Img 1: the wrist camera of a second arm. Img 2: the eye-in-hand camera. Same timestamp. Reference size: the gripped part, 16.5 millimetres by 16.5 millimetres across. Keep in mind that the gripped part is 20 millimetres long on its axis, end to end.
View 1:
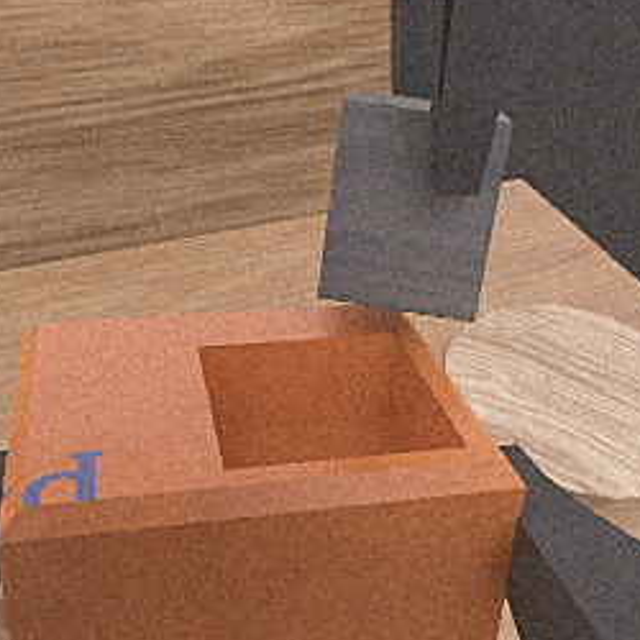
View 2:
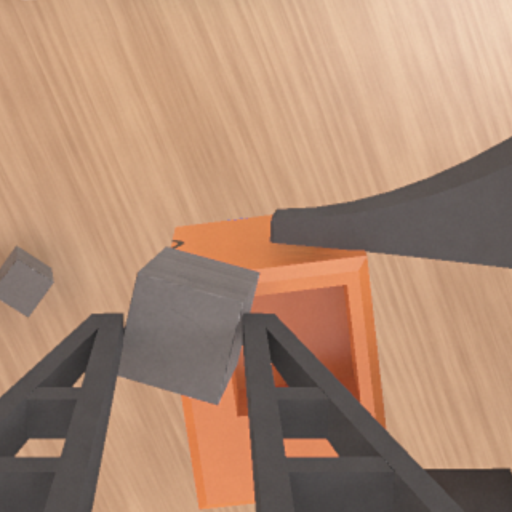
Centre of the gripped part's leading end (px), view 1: (398, 289)
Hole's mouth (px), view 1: (321, 392)
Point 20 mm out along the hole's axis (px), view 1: (331, 198)
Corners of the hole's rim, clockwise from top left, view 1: (196, 346), (395, 333), (467, 446), (224, 470)
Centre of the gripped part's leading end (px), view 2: (201, 305)
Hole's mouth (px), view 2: (291, 351)
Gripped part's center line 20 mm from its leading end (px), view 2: (178, 338)
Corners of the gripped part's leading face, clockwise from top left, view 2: (166, 246), (260, 272), (237, 363), (145, 337)
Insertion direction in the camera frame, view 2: [0.03, -0.22, 0.97]
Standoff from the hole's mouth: 4 mm
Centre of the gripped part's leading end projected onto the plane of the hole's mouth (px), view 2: (202, 297)
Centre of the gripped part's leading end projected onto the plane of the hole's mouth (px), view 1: (395, 320)
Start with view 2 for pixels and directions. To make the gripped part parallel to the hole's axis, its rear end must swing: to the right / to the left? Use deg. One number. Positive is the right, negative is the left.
8.1
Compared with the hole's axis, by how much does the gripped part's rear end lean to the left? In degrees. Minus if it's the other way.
8.1
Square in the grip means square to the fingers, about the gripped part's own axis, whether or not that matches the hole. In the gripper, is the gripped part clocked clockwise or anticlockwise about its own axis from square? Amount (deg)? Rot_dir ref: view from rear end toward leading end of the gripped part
Clockwise, 13.4°
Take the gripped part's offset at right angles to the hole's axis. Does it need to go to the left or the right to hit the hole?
right
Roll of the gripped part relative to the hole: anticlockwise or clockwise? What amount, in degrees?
Clockwise, 20.9°
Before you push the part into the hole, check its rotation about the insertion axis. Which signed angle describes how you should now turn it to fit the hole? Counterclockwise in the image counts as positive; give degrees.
+20.9°
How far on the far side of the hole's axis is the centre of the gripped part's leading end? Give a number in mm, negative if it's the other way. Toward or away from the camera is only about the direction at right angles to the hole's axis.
-10
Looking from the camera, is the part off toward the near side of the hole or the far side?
Near side
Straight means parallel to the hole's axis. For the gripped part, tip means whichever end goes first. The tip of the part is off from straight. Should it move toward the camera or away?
toward
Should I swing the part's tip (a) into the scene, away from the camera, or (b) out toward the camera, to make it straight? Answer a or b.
b
